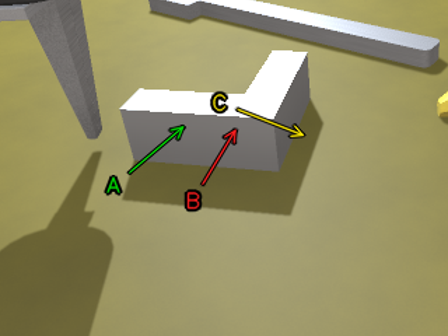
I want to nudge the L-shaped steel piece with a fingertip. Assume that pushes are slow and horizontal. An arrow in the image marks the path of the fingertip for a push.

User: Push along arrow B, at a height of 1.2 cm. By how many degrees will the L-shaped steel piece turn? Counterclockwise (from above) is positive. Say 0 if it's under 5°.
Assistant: 0
